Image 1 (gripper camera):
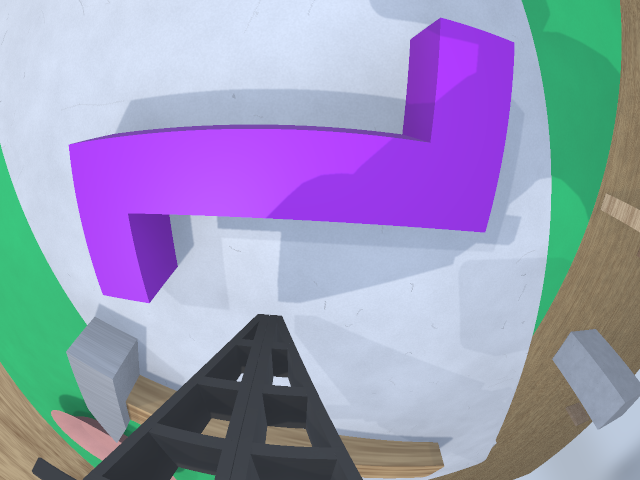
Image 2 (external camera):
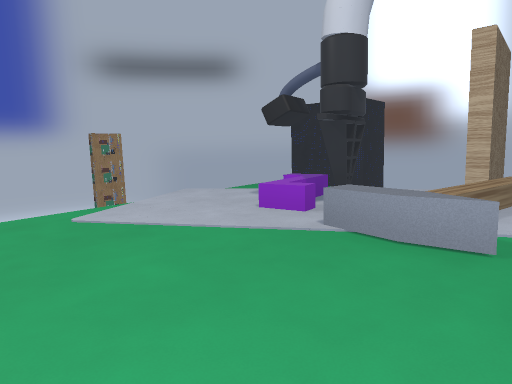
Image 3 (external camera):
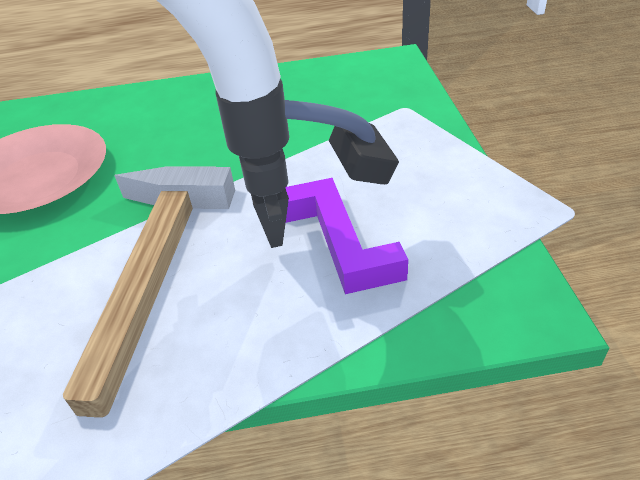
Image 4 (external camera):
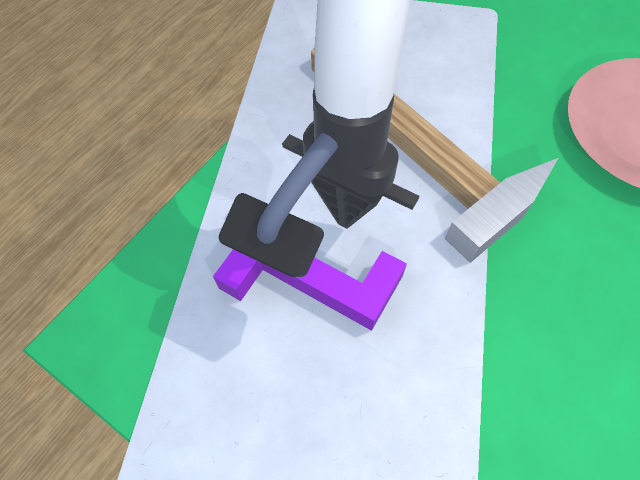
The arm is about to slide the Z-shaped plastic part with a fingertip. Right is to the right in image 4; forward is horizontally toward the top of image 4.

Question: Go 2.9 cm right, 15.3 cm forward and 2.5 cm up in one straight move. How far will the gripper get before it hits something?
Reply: All the way
